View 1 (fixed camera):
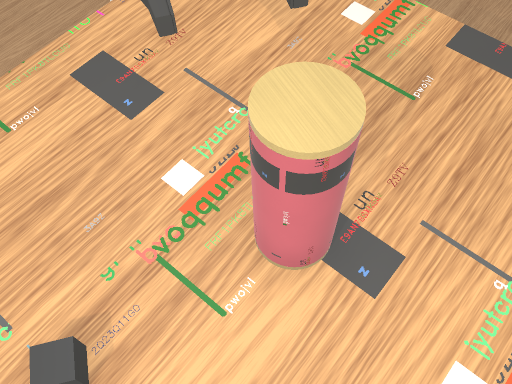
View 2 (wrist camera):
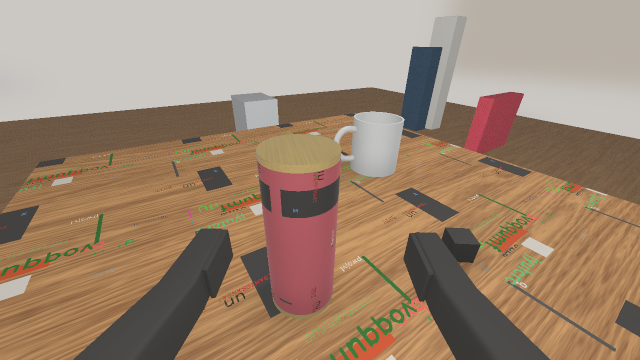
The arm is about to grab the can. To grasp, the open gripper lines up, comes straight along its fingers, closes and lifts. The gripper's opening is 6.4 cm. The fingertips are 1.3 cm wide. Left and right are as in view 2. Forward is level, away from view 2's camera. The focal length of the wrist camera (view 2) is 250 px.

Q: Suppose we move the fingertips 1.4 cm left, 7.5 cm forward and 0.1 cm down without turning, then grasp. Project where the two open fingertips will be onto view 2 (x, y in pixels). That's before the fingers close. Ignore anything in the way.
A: [245, 160] and [347, 162]

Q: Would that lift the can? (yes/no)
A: yes
